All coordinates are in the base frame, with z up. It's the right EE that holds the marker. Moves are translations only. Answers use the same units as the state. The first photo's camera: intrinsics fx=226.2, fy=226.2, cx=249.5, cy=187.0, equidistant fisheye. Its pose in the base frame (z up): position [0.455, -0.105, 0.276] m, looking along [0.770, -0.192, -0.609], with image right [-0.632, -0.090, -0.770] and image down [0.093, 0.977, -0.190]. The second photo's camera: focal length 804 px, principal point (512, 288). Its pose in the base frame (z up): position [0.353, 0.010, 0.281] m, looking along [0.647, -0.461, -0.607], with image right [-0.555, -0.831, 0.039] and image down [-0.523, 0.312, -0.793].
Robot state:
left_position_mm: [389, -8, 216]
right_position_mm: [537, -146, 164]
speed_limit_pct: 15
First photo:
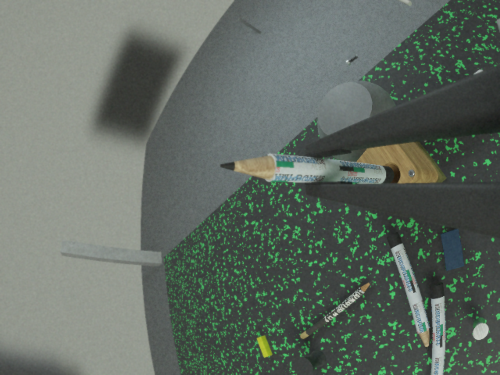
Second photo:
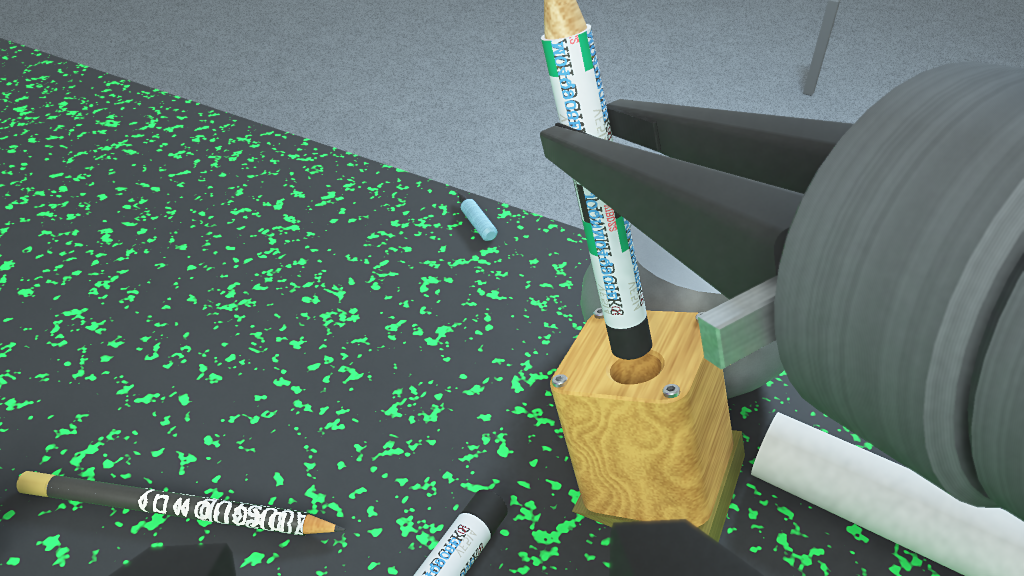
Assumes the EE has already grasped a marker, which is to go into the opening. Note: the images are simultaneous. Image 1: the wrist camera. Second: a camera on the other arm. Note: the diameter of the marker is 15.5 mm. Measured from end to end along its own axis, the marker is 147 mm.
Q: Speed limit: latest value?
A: 15%

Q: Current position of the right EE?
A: [537, -146, 164]
